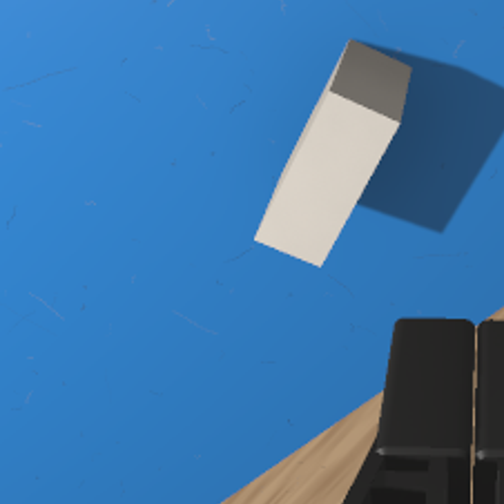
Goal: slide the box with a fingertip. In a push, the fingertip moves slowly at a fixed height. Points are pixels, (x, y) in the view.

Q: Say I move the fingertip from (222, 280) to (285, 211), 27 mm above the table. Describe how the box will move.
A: It slides along with almost no turn.
